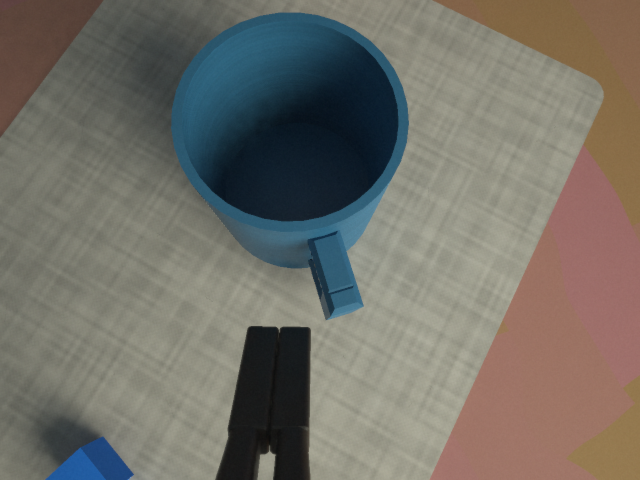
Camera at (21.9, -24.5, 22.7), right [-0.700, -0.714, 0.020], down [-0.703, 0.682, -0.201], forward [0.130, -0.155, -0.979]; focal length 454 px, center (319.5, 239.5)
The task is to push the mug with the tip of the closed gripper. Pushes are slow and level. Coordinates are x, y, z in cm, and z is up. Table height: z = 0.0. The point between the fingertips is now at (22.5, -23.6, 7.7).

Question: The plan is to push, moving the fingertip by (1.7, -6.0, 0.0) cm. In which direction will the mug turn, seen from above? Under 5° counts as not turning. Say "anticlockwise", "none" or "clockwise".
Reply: anticlockwise

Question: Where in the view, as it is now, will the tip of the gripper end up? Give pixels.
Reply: (372, 179)

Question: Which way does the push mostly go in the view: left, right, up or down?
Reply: up

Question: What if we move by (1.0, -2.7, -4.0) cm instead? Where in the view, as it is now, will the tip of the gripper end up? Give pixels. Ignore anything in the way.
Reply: (317, 274)

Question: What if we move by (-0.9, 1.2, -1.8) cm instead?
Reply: (276, 380)
